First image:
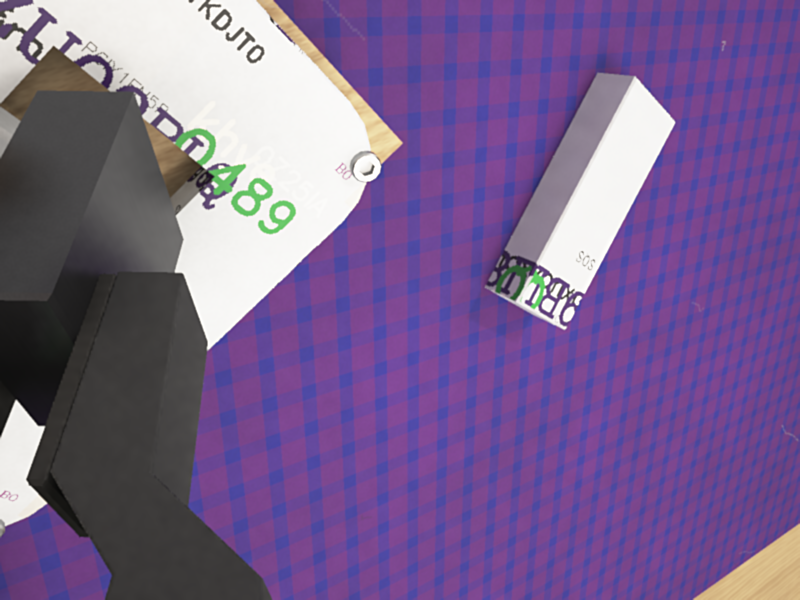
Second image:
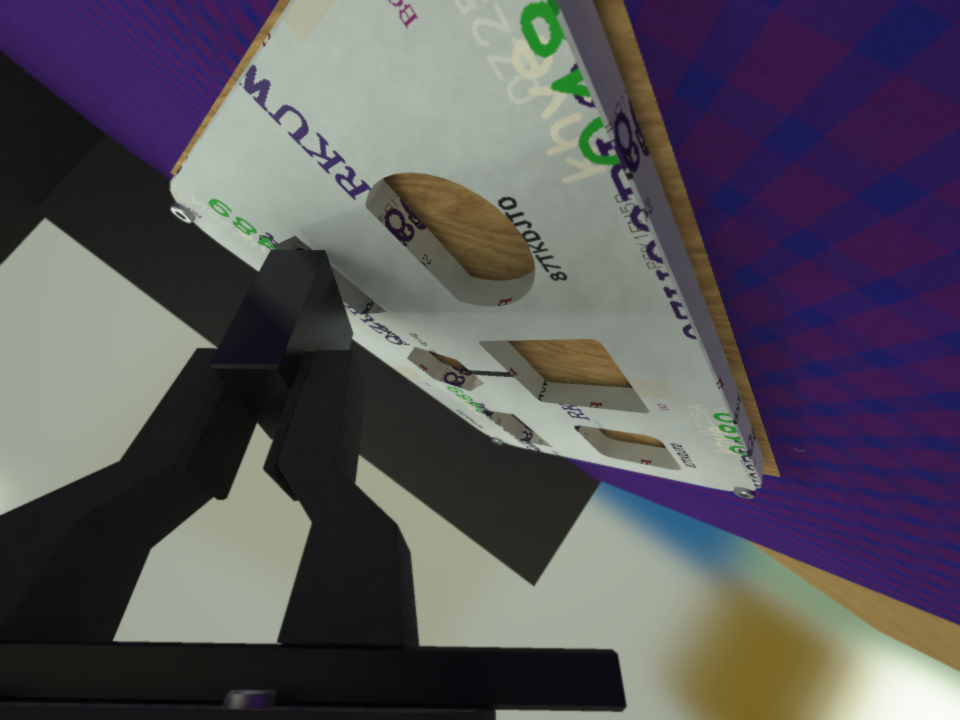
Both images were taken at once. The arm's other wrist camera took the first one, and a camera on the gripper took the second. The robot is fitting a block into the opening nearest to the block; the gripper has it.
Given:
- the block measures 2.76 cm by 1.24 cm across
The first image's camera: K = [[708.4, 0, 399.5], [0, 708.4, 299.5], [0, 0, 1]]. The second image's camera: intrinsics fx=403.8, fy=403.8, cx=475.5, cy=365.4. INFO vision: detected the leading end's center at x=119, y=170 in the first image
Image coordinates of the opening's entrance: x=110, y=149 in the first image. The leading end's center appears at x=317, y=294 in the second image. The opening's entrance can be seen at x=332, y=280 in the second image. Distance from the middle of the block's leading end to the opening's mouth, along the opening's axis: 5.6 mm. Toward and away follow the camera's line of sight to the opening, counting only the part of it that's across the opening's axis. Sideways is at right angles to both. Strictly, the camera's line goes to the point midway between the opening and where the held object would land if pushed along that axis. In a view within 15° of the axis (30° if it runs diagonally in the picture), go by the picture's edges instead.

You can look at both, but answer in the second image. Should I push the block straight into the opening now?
Not yet. Swing the block's tail end 8 degrees left and 25 degrees to the far side, pivoting on its leading end. Twist it 36 degrees counterclockwise, as seen from its tail end. Move the block 1.2 mm right. Then slide it straight in.
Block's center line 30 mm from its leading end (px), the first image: x=53, y=340
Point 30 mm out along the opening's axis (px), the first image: x=121, y=248
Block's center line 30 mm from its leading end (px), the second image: x=280, y=391
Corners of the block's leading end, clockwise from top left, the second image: x=274, y=250, x=324, y=250, x=351, y=330, x=311, y=329
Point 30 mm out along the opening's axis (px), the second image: x=268, y=379
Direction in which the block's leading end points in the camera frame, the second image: [0.01, -0.78, 0.62]
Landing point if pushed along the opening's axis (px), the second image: x=328, y=277
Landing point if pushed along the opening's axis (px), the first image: x=117, y=154
